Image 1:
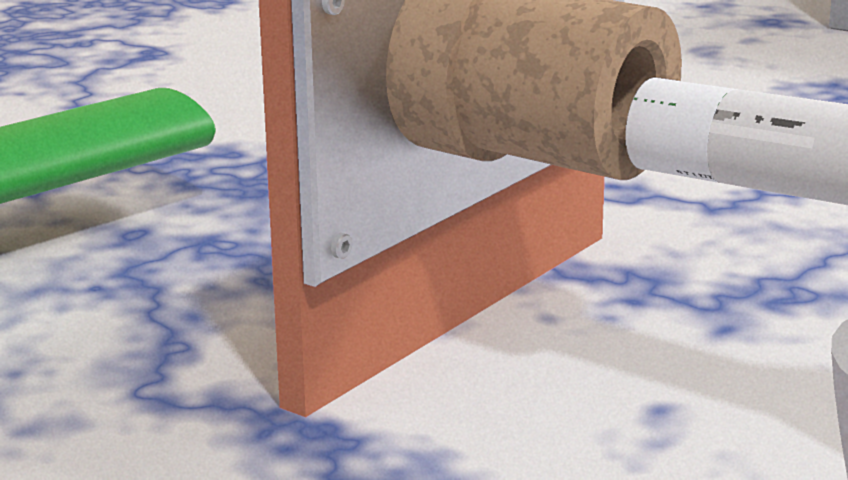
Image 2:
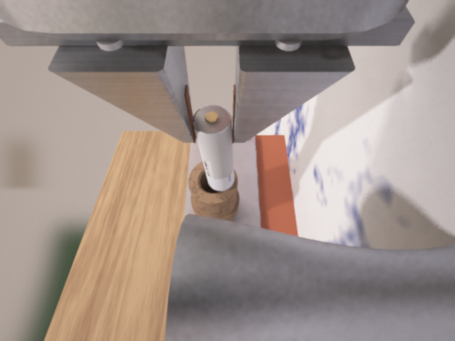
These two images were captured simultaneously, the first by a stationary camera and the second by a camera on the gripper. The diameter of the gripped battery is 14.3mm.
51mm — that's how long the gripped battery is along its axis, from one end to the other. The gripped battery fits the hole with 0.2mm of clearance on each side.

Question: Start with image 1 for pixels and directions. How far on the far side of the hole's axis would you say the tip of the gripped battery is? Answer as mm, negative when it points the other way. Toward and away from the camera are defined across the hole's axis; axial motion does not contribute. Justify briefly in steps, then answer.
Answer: Image 1: tip at (647, 123), hole at (639, 94)
Image 2: tip at (221, 179), hole at (213, 180)
Let g be the gap along the axis, d the offset away from image 1's camera, and s the offset downward in image 1
s ≈ 4.2 mm
In image 1 it looks 2.1 mm out along the axis: 0.89 g + 0.46 d = 2.1
In image 2 it looks 0.2 mm out along the axis: 0.44 g + 0.8 d - 0.42 s = 0.2
Solving: g = 1.5 mm, d = 1.6 mm
So: +1.6
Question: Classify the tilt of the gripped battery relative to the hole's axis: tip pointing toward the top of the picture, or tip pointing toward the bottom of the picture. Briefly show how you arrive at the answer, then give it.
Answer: Tip at (647, 123)
30 mm back along its center line: (828, 151)
If it were straight, that would be at (828, 160)
The difference has a component of 8.3 px toward the top of the picture
At about 6.93 px/mm, that's 8.3 / 6.93 = 1.2 mm
Its back end leans asin(1.2 / 30) = 2° that way, so its tip points toward the bottom of the picture
So: Down
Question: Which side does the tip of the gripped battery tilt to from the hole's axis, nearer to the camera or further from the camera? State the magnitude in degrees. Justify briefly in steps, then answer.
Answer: Tip at (647, 123)
30 mm back along its center line: (828, 151)
If it were straight, that would be at (828, 160)
The difference has a component of 1.4 px nearer to the camera
At about 2.51 px/mm, that's 1.4 / 2.51 = 0.6 mm
Its back end leans asin(0.6 / 30) = 1° that way, so its tip points further from the camera
So: Further, 1°
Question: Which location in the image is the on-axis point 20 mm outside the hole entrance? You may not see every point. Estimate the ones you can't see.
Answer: (757, 117)
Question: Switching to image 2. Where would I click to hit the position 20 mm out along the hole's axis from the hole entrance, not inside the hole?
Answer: (210, 162)
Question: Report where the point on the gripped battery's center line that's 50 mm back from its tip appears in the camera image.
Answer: (211, 118)
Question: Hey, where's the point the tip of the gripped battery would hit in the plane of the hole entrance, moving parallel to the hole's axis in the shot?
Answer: (221, 180)
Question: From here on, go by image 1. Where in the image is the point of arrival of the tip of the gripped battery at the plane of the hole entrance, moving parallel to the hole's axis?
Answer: (638, 121)
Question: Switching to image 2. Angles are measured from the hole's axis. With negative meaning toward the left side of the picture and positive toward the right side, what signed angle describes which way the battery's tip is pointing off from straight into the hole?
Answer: +3°
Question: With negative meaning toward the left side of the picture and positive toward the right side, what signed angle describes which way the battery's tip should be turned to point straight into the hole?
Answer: -3°
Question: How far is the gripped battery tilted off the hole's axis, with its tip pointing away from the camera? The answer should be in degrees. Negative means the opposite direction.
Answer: 0
